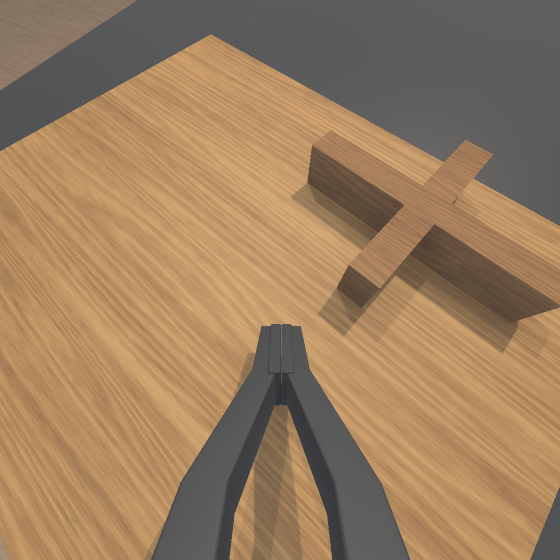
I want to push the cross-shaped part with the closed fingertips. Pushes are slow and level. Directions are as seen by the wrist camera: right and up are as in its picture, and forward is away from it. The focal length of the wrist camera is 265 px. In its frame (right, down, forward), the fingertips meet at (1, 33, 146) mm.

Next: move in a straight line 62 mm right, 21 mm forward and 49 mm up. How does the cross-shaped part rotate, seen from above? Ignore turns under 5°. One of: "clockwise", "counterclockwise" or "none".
none
